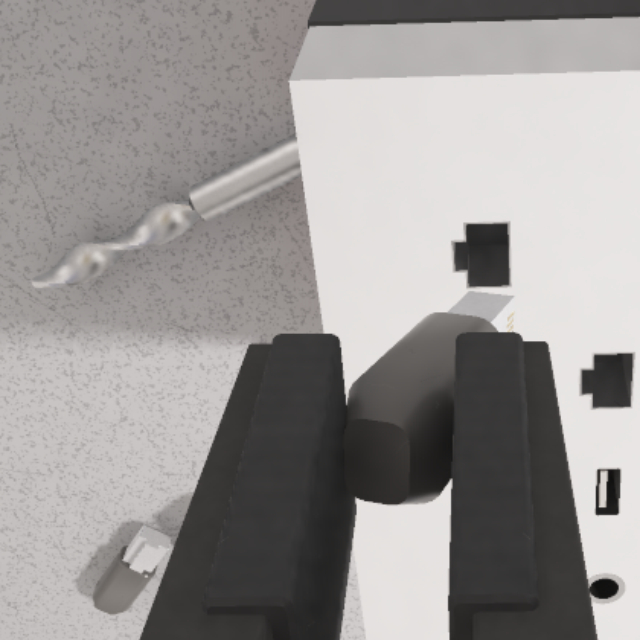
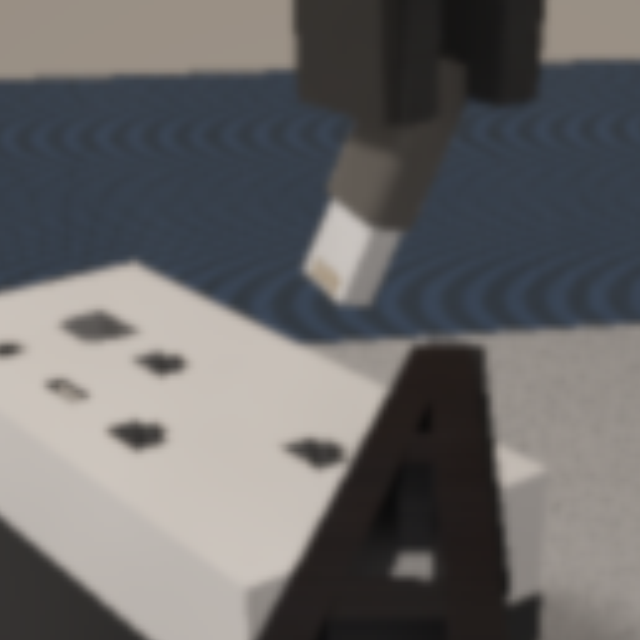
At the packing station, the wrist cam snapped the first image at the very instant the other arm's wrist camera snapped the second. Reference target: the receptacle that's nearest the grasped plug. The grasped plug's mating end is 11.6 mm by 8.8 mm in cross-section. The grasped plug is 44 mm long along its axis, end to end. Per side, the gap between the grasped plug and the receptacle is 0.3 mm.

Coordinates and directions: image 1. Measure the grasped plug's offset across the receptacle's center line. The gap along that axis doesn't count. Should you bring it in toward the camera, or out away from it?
Out away from it
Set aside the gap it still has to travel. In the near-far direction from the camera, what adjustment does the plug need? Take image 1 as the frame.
Move it farther from the camera.
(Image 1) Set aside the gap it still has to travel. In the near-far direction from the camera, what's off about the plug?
It's too near the camera.
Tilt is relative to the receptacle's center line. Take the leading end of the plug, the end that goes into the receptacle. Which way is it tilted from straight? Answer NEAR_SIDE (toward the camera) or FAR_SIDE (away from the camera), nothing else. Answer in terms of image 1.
FAR_SIDE
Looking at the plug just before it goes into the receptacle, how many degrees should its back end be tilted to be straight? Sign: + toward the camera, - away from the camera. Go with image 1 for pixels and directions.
-14°
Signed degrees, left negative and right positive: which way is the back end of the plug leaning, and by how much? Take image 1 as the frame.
-16°
